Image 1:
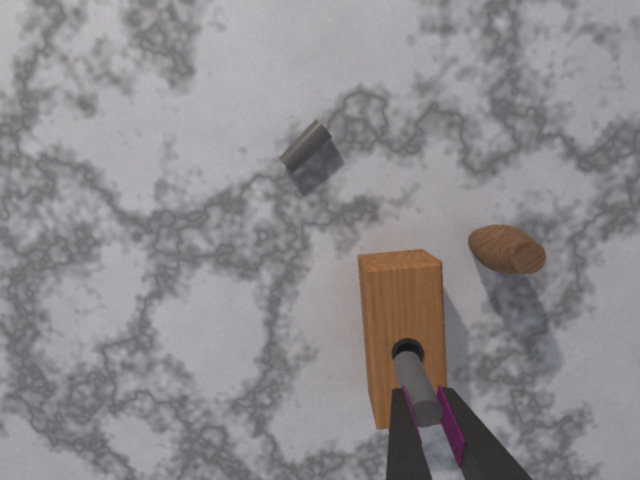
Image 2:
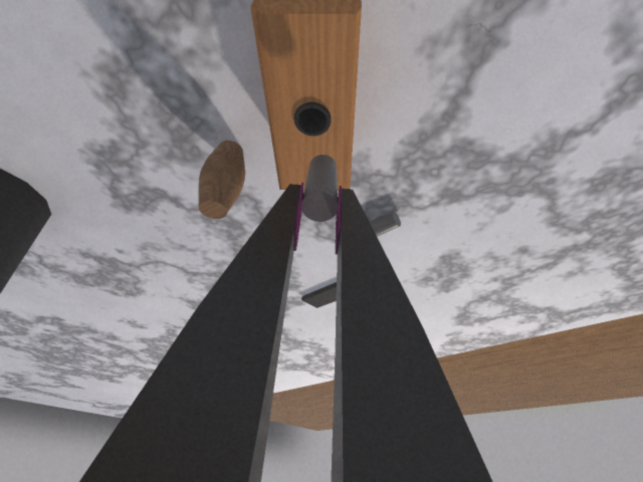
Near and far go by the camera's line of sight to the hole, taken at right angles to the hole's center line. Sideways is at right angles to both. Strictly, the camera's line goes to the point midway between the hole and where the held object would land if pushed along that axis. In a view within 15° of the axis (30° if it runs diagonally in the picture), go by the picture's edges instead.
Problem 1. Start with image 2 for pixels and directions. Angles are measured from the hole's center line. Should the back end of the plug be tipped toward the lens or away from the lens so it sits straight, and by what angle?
Away from the lens, 12°
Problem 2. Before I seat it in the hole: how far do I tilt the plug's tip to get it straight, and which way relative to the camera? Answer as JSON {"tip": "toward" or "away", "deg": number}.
{"tip": "toward", "deg": 12}
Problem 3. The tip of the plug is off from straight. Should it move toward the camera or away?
toward
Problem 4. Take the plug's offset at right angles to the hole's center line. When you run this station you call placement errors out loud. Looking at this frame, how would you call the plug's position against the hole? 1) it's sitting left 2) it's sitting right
2
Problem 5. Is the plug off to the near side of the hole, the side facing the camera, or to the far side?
far
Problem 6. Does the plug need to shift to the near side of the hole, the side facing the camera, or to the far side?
near
